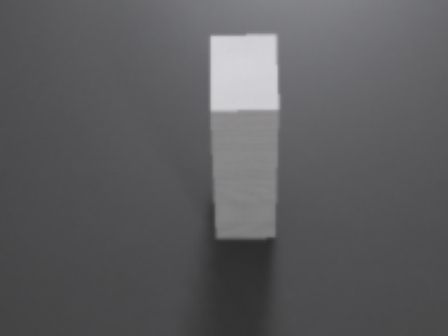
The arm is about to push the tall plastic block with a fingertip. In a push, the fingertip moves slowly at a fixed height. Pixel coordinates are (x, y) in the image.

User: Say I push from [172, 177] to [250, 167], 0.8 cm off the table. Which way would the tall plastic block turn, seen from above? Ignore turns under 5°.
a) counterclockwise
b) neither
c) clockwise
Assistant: c
